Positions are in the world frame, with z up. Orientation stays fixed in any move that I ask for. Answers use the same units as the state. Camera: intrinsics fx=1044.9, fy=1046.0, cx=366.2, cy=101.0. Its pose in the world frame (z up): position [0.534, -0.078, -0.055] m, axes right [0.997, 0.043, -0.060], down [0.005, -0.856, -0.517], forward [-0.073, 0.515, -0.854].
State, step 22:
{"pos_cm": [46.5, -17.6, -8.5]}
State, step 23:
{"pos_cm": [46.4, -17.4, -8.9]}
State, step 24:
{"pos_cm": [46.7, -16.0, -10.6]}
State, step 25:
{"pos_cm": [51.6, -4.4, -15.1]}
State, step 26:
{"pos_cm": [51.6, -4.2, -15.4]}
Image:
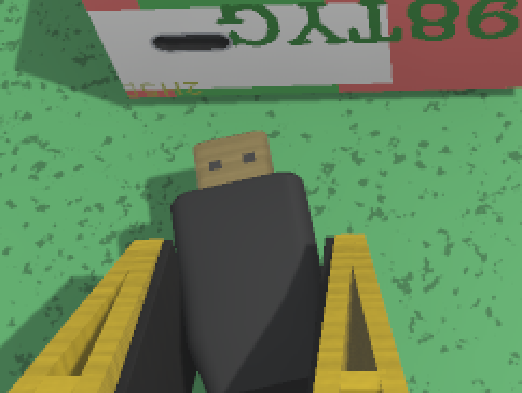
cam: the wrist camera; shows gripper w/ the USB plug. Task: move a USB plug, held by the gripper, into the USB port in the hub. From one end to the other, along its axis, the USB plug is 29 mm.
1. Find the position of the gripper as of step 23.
[46.4, -17.4, -8.9]
